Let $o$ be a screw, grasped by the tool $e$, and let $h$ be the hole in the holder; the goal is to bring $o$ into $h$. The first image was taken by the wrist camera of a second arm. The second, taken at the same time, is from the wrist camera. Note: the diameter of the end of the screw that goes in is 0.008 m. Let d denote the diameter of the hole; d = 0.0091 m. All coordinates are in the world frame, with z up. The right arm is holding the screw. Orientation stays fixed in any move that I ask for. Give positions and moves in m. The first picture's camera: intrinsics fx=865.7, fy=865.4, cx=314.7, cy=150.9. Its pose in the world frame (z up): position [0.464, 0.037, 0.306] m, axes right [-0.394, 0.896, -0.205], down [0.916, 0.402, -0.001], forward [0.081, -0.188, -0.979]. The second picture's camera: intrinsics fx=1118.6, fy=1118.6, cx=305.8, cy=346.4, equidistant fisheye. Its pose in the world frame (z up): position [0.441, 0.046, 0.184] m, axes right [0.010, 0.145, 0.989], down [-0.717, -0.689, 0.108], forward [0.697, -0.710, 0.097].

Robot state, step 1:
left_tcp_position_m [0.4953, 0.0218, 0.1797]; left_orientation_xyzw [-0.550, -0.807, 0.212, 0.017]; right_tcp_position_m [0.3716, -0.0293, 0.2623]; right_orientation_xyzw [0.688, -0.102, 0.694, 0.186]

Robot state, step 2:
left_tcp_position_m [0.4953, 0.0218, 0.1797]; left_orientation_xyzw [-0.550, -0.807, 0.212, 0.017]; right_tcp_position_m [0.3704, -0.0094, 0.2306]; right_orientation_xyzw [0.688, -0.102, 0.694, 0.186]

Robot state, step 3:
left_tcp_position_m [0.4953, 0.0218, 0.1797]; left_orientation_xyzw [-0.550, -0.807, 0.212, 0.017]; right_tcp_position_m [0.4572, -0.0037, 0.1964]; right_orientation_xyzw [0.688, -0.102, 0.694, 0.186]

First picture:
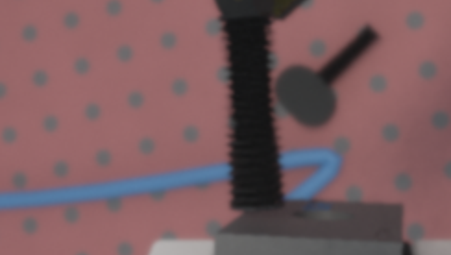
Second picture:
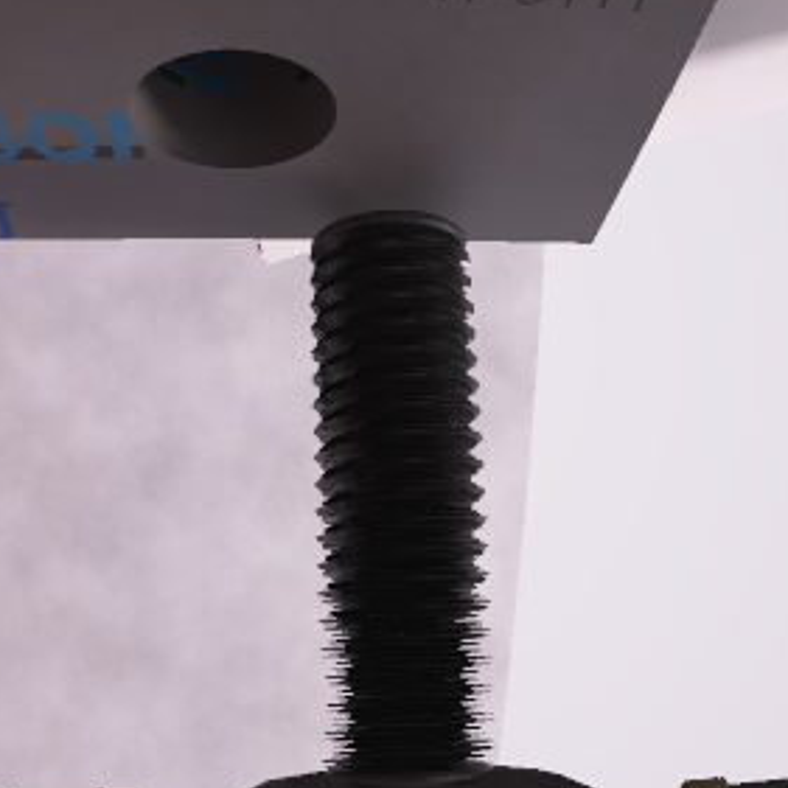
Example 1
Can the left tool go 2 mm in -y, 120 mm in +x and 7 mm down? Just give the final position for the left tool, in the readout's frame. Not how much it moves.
[0.6153, 0.0198, 0.1727]
